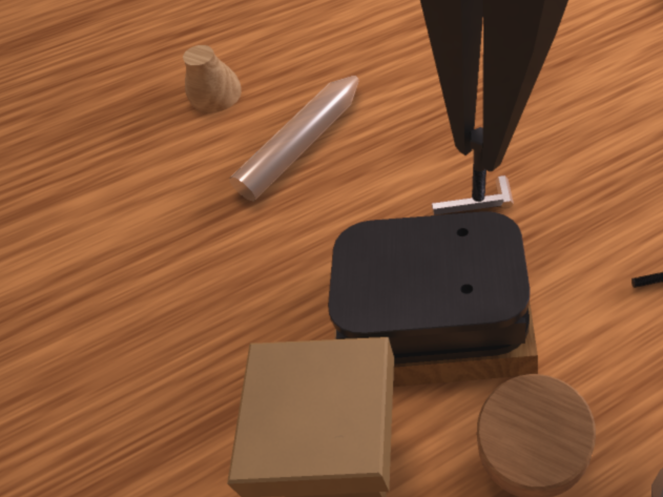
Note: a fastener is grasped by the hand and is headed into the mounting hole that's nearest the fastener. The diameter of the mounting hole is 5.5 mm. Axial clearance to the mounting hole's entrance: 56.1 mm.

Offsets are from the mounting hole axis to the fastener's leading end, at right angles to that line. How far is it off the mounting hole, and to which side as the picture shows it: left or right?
7.0 mm to the right
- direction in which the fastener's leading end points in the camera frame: [-0.05, 0.62, 0.79]
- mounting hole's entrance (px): (466, 288)
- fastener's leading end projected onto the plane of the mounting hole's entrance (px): (483, 291)

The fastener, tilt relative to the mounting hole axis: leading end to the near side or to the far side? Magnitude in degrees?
far side, 5°
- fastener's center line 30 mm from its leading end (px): (481, 139)
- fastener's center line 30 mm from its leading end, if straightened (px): (475, 134)

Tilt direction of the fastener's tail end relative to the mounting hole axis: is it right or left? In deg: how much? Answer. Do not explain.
right, 4°

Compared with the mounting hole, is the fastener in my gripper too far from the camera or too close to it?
It's too close to the camera.

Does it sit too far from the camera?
No.
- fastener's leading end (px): (478, 197)
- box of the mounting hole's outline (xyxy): [460, 284, 473, 293]
